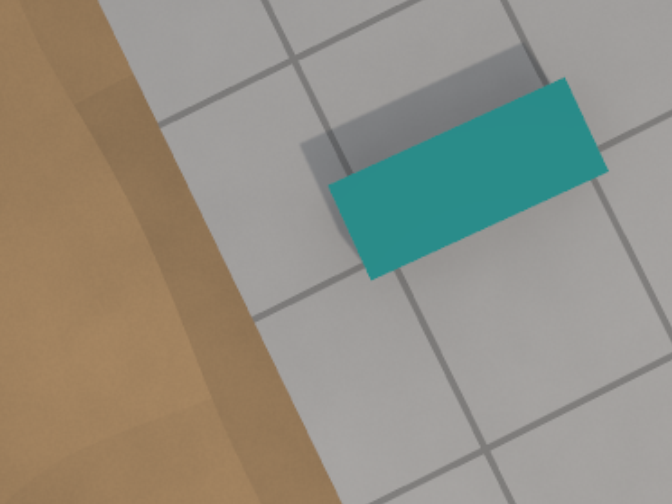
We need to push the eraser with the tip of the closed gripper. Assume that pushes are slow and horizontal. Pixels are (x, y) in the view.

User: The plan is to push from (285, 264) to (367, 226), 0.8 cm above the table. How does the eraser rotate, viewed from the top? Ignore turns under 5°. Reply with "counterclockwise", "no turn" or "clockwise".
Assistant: no turn

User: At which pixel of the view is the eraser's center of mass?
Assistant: (465, 180)

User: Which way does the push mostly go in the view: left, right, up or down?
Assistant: right
